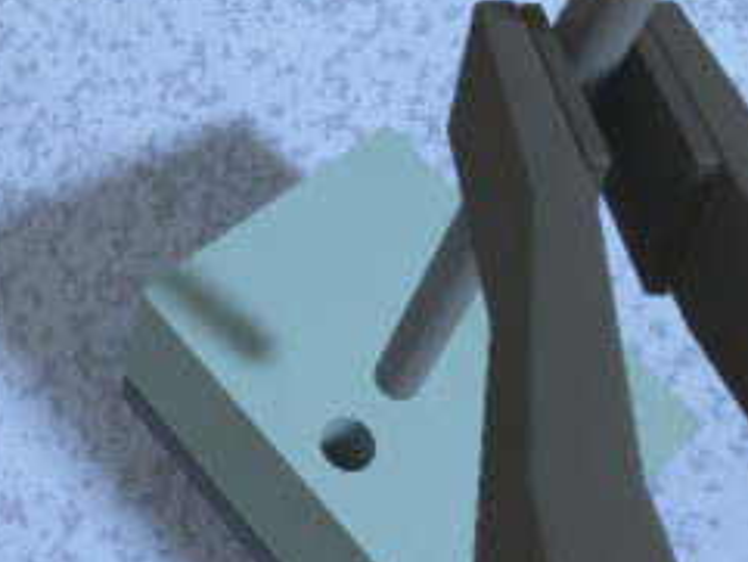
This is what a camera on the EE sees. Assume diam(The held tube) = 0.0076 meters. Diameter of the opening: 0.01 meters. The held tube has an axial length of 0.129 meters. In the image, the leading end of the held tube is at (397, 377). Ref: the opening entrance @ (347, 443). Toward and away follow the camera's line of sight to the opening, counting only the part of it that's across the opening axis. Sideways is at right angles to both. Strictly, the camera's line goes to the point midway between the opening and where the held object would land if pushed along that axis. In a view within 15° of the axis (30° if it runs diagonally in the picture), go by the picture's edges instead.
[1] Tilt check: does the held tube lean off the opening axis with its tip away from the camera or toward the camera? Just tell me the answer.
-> away
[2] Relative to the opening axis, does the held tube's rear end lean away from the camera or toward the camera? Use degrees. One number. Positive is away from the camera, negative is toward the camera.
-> -3.6
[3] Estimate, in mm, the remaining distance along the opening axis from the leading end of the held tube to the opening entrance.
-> 26.9 mm
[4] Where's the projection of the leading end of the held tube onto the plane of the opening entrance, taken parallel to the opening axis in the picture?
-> (364, 444)
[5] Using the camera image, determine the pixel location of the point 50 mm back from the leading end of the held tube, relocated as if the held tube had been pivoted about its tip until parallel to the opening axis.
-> (478, 213)
